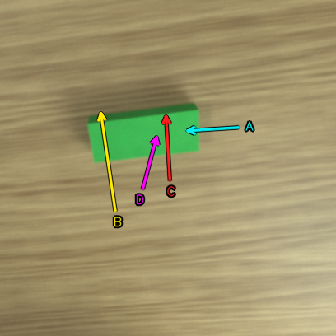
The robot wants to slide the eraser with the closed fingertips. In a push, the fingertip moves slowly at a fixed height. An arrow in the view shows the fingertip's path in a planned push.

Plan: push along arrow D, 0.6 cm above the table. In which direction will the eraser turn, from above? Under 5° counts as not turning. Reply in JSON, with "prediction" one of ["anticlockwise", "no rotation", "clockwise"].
{"prediction": "anticlockwise"}
